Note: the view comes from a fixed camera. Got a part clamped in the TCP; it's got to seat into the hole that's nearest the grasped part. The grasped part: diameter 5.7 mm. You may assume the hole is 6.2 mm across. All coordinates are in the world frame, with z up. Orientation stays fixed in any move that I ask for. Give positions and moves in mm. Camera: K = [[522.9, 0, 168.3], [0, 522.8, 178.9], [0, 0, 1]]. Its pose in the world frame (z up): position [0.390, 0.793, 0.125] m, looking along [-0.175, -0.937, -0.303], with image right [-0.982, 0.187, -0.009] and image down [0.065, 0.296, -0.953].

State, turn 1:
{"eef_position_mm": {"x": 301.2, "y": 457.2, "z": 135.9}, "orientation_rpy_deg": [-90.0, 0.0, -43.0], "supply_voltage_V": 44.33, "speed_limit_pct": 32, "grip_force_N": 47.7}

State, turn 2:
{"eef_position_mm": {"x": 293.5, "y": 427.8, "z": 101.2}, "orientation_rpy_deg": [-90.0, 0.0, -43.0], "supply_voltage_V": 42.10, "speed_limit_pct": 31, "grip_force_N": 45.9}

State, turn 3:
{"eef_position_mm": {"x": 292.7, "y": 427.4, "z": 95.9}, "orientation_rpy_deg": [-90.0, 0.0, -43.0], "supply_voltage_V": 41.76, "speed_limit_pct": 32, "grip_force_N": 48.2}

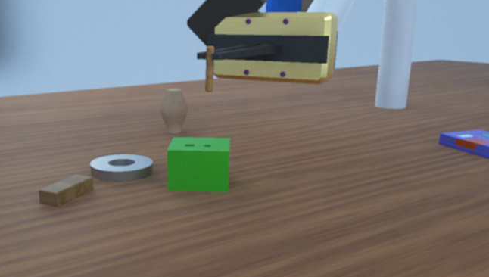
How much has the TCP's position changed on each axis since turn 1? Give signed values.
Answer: {"x": -8.5, "y": -29.8, "z": -40.0}
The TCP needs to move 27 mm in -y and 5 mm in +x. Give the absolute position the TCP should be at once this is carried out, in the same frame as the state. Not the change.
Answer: {"x": 297.7, "y": 400.4, "z": 95.9}
